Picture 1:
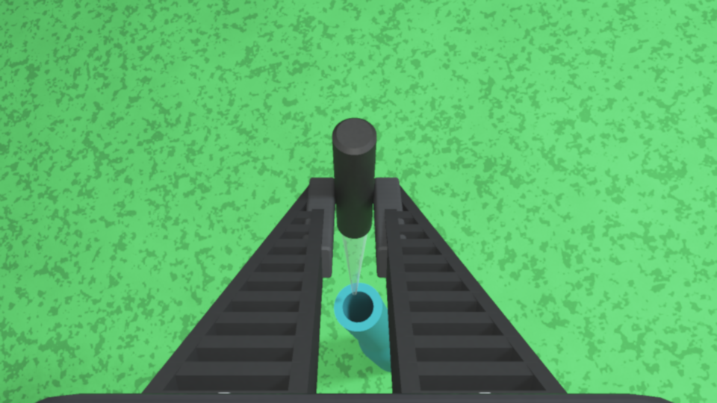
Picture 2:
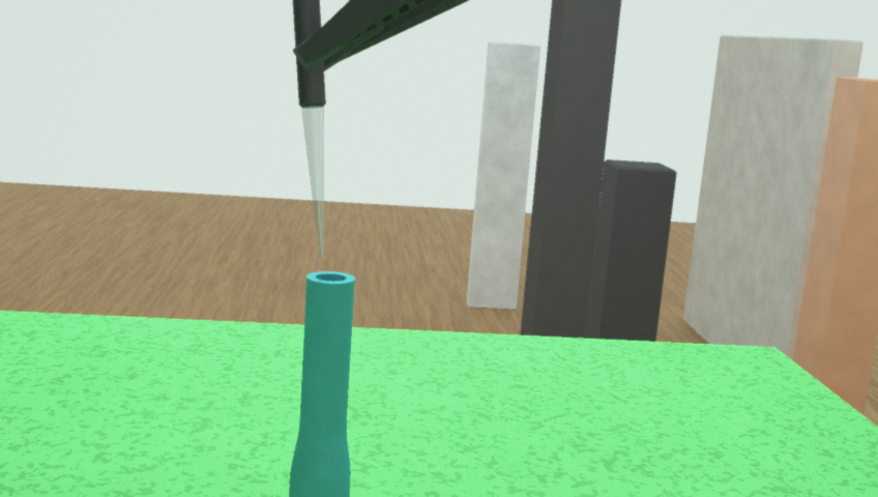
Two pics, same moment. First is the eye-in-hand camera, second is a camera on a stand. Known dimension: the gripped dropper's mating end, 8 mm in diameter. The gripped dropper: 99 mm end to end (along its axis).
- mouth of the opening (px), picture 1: [358, 306]
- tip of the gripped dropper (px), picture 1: [354, 292]
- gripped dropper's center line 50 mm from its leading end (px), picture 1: [354, 231]
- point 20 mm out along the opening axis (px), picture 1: [349, 295]
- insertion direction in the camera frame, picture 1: [0.15, 0.34, 0.93]
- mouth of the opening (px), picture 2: [330, 277]
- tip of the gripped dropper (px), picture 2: [321, 258]
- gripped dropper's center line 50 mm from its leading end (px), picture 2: [313, 119]
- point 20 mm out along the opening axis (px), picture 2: [333, 223]
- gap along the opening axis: 7.0 mm
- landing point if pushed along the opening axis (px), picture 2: [320, 276]
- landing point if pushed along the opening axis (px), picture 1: [357, 296]

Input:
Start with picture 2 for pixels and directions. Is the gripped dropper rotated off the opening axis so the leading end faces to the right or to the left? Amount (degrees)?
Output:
right, 6°

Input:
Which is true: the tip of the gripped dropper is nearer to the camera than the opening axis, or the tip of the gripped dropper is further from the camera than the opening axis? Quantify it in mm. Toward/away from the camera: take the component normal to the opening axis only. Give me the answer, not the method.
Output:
further, 0.4 mm

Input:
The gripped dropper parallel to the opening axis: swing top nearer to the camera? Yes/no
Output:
yes

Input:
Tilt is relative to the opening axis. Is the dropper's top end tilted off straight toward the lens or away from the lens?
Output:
Away from the lens, 10 degrees.
